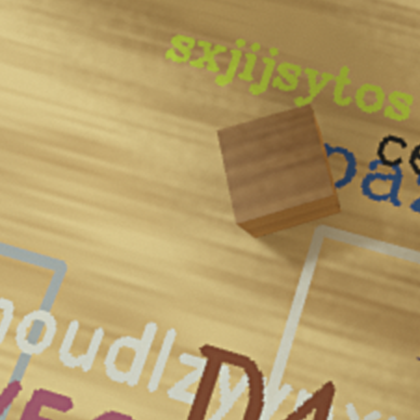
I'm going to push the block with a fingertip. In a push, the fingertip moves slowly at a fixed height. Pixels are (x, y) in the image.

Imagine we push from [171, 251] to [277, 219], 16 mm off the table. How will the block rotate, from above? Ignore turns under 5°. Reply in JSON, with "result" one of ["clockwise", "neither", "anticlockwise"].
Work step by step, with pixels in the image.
In the image, it goes mostly right.
The center of mass is at [281, 172].
The push's line passes below the center of mass.
Pushing right, below the center of mass, turns it counterclockwise.
Answer: {"result": "anticlockwise"}
